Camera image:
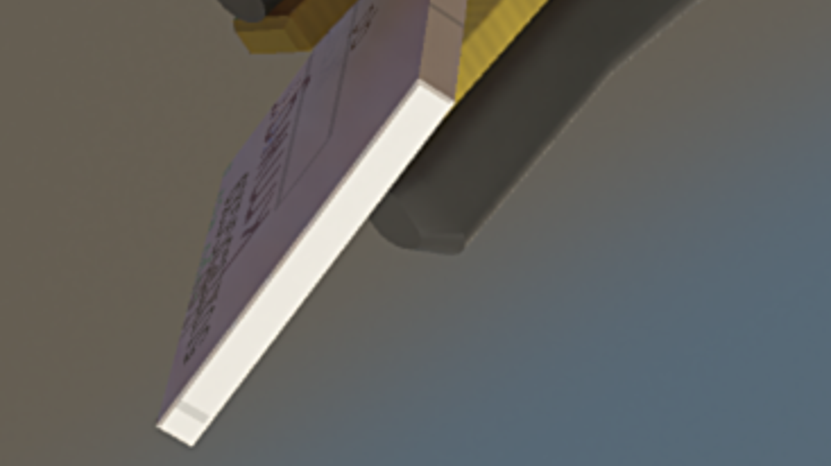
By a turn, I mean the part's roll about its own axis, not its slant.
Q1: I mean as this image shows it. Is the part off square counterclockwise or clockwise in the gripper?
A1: counterclockwise
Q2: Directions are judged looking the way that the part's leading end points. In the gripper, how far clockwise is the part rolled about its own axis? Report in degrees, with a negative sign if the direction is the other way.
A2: 26.4
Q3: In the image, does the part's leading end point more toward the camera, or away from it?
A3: toward
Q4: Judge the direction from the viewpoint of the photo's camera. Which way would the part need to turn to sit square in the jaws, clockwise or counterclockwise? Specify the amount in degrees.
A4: 26.4° clockwise
